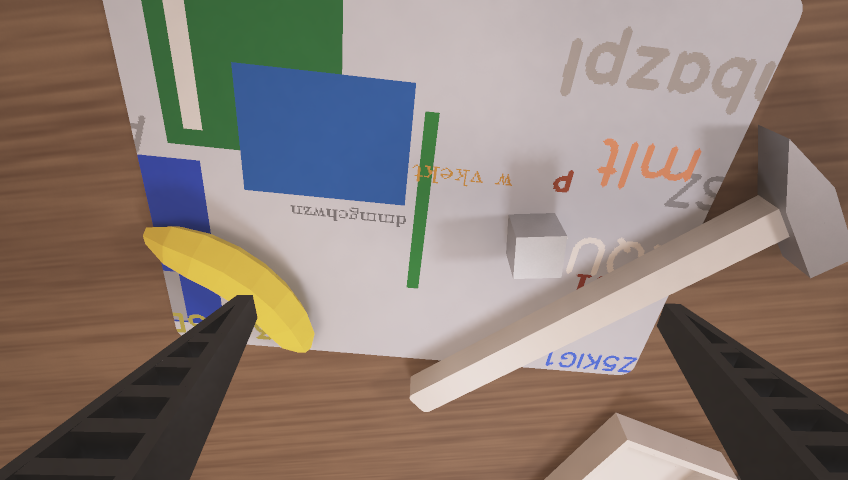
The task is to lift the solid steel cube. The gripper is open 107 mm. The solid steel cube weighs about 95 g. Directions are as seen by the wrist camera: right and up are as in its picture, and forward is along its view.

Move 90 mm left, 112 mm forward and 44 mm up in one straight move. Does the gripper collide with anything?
Yes

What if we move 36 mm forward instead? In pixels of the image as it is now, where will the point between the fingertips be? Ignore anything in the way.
[450, 294]

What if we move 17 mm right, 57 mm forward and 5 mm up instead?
[491, 273]

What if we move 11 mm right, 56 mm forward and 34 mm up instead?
[474, 200]
